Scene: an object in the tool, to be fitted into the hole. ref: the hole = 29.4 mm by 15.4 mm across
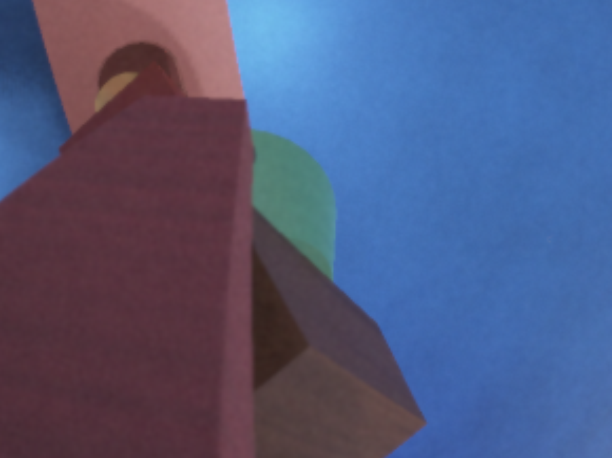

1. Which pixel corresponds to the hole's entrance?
[148, 117]
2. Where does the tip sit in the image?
[148, 122]
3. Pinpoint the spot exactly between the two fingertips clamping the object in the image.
[237, 280]
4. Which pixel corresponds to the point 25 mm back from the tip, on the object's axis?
[191, 201]
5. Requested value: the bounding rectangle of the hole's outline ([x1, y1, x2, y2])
[99, 44, 194, 184]
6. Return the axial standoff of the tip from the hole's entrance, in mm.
3 mm
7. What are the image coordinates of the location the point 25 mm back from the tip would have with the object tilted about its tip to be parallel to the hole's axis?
[174, 181]
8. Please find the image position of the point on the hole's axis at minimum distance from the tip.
[150, 123]
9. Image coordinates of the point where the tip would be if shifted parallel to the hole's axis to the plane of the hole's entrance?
[146, 117]
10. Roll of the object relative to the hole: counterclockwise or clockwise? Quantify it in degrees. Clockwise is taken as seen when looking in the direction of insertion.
Counterclockwise, 26°
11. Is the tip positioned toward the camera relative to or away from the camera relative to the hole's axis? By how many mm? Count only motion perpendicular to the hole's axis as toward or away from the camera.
0 mm
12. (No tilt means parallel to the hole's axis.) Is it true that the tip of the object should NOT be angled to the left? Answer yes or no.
yes
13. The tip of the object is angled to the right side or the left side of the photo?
It is angled to the left side.
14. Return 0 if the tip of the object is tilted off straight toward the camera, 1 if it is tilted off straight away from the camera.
0
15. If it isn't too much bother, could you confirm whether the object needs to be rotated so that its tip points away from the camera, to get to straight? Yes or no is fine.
Yes
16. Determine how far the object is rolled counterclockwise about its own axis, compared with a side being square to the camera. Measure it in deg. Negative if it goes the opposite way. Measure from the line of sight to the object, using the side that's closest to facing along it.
15
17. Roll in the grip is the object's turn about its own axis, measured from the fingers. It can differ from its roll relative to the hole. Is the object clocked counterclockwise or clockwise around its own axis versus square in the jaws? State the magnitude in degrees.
Counterclockwise, 26°
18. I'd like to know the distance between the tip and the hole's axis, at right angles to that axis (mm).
0 mm
